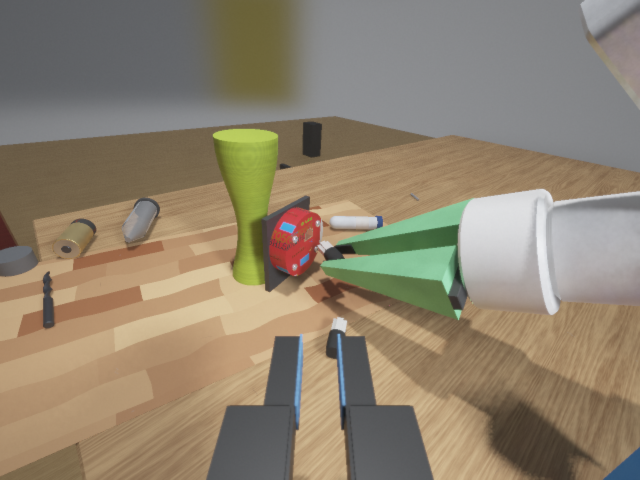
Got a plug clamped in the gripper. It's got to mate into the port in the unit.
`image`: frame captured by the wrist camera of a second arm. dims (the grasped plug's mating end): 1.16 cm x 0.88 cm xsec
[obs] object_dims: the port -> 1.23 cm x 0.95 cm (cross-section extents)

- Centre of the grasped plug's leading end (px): (322,245)
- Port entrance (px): (308,234)
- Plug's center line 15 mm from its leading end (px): (330,253)
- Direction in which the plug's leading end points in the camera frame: [-0.45, -0.47, 0.76]
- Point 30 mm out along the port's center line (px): (335,244)
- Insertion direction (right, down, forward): [-0.85, -0.30, 0.43]
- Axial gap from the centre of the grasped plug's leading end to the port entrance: 13.3 mm
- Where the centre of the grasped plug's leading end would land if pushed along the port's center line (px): (311,241)

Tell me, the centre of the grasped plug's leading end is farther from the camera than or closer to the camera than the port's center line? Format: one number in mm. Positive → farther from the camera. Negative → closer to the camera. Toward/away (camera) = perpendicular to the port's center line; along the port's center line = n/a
11.5

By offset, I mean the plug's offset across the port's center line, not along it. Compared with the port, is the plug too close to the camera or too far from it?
Too far

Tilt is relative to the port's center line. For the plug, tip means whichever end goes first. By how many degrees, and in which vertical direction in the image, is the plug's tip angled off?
17° up

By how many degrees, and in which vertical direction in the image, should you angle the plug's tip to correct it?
17° down

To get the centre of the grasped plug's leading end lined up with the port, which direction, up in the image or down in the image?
Up

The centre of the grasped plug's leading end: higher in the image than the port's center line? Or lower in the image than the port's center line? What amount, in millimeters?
5.5 mm lower

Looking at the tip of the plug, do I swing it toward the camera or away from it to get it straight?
Toward

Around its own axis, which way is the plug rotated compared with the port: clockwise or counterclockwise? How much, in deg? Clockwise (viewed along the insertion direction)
Hard to tell from this view: somewhere between 12° clockwise and 28° counterclockwise. I'd look again from closer, or from another side.
